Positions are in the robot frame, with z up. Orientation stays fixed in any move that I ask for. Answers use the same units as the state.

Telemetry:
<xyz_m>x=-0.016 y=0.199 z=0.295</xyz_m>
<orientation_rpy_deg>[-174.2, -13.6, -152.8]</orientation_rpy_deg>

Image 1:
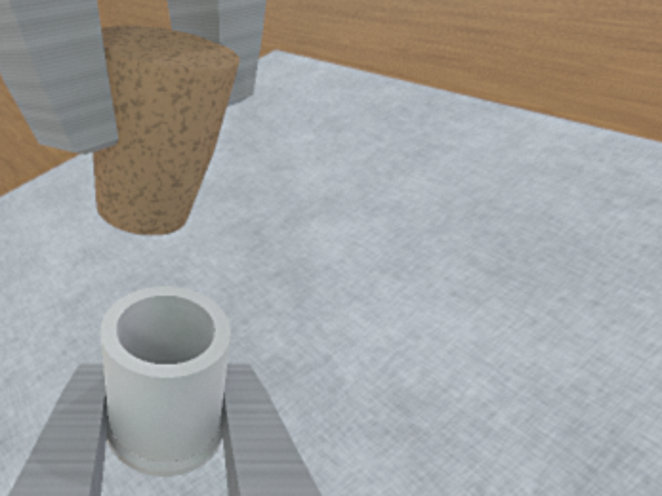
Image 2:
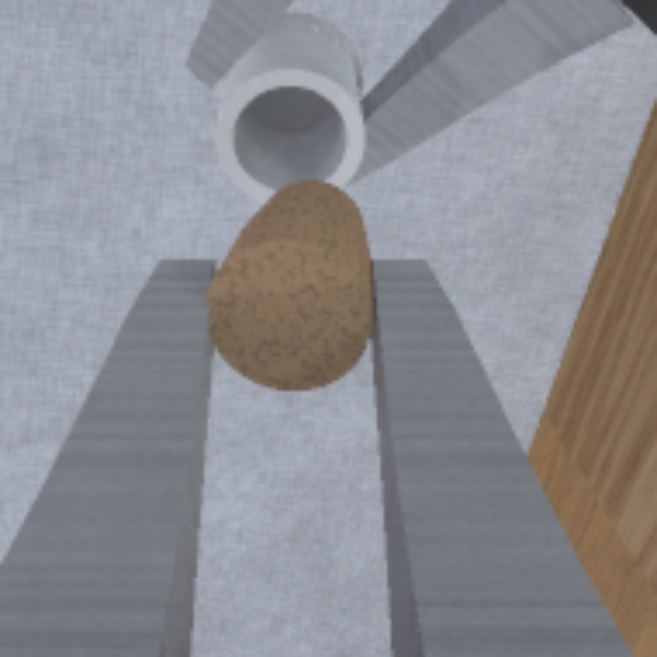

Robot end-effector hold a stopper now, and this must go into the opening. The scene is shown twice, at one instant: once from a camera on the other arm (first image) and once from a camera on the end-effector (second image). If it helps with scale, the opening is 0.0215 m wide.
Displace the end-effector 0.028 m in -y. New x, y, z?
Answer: x=-0.016 y=0.171 z=0.295

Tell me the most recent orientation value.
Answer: [-174.2, -13.6, -152.8]
